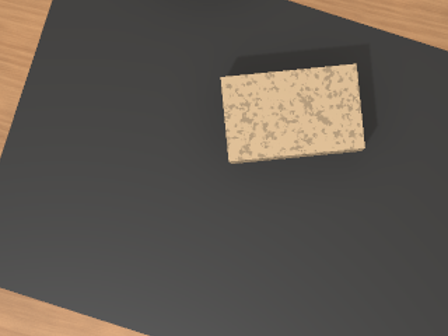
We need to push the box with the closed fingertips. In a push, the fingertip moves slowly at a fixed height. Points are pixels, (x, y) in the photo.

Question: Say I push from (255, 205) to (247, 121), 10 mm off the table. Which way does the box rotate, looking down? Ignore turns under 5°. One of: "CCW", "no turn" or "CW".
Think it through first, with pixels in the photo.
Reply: In the photo, it goes mostly up.
The center of mass is at (292, 114).
The push's line passes left of the center of mass.
Pushing up, left of the center of mass, turns it clockwise.
Answer: CW
